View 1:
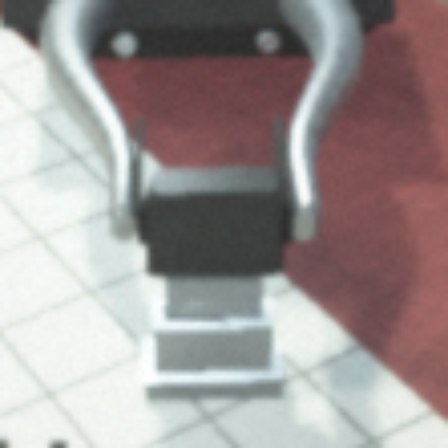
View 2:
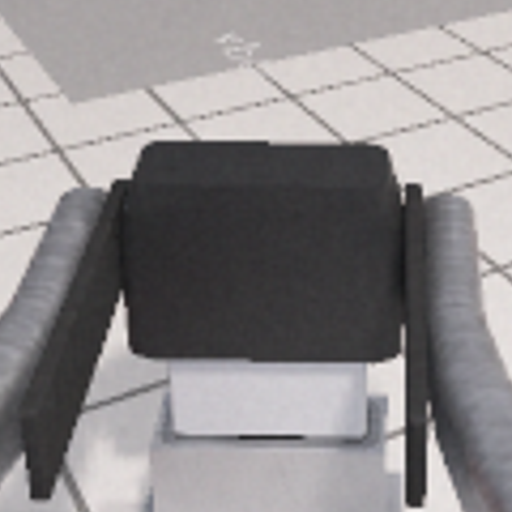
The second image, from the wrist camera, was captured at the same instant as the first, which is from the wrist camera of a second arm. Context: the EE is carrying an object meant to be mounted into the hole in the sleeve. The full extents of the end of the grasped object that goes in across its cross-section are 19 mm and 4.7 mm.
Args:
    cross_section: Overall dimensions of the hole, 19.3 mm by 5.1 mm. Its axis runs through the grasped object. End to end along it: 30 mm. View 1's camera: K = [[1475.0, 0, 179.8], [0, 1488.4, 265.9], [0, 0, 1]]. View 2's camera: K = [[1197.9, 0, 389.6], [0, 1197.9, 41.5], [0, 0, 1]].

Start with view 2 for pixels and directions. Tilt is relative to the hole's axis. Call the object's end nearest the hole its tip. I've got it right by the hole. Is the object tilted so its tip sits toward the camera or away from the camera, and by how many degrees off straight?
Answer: Tip away from the camera, 2°
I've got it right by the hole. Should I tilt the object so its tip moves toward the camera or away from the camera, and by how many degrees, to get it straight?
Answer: Tip toward the camera, 2°
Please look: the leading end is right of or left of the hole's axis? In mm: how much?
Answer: left, 0.1 mm
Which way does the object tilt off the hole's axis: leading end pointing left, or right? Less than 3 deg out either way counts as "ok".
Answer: ok
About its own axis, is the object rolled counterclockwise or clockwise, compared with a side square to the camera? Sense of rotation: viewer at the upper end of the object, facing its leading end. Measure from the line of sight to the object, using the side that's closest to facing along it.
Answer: clockwise
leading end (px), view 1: (213, 310)
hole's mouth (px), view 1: (212, 312)
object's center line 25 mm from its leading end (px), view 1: (214, 201)
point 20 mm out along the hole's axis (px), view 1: (213, 228)
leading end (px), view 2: (271, 420)
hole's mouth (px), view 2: (272, 421)
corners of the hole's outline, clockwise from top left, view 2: (179, 402), (369, 406), (368, 441), (171, 437)
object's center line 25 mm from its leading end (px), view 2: (264, 207)
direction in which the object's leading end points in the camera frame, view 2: [-0.02, 0.91, 0.42]
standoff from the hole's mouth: 0.3 mm
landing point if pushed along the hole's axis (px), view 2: (271, 422)
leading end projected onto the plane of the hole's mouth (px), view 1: (213, 311)
